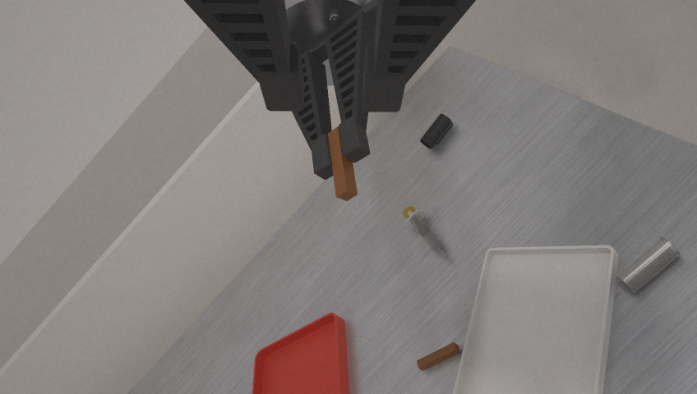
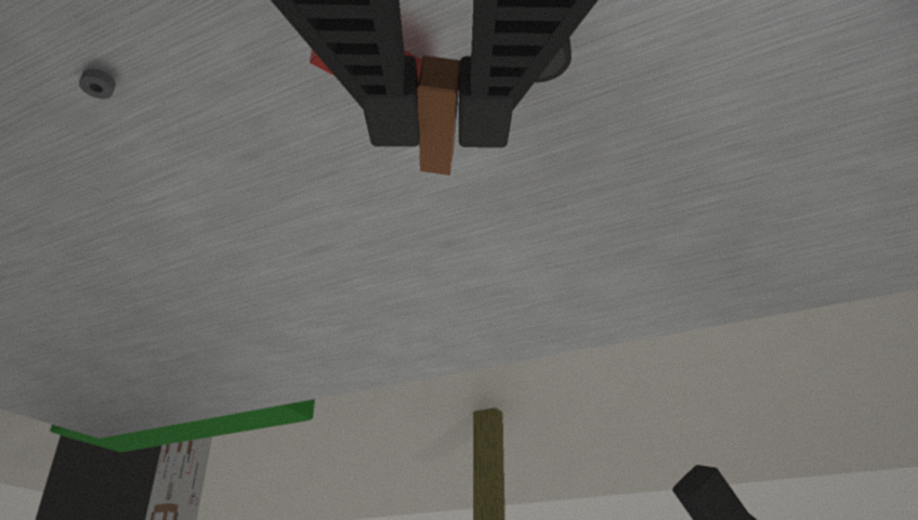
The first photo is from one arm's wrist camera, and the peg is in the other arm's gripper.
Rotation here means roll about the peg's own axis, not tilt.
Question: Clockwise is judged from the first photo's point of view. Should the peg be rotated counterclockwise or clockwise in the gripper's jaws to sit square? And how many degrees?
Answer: Clockwise, 8°
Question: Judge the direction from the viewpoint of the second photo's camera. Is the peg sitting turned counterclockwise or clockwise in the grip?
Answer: Clockwise
